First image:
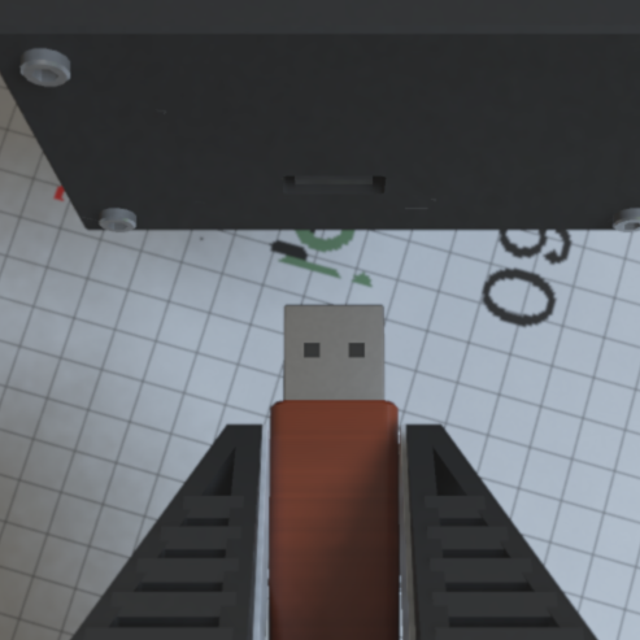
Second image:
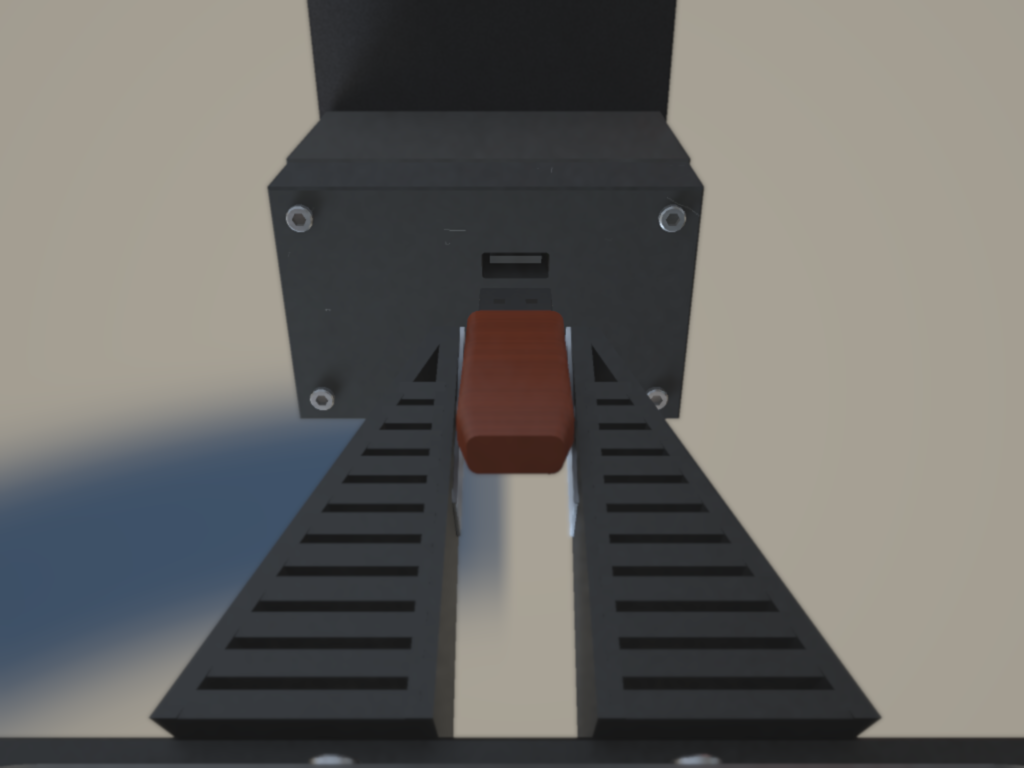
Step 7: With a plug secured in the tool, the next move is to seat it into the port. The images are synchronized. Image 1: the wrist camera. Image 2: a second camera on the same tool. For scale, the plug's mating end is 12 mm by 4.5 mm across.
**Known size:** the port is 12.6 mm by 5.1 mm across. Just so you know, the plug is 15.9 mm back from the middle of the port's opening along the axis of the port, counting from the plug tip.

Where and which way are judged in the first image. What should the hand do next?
It's lined up and straight, so push it straight in.
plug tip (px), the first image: [334, 309]
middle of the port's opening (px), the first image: [333, 185]
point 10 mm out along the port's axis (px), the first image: [333, 263]
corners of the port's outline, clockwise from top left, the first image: [281, 176], [386, 176], [384, 193], [283, 193]
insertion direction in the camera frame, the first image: [0.00, -0.99, 0.15]
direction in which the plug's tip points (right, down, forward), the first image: [0.00, -0.99, 0.15]
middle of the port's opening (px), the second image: [515, 265]
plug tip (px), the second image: [515, 299]
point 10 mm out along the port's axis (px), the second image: [515, 286]
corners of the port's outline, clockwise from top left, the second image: [481, 252], [549, 252], [549, 278], [481, 278]
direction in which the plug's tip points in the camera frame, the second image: [0.00, -0.49, 0.87]
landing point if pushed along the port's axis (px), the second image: [515, 265]
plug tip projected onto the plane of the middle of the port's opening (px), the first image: [334, 185]
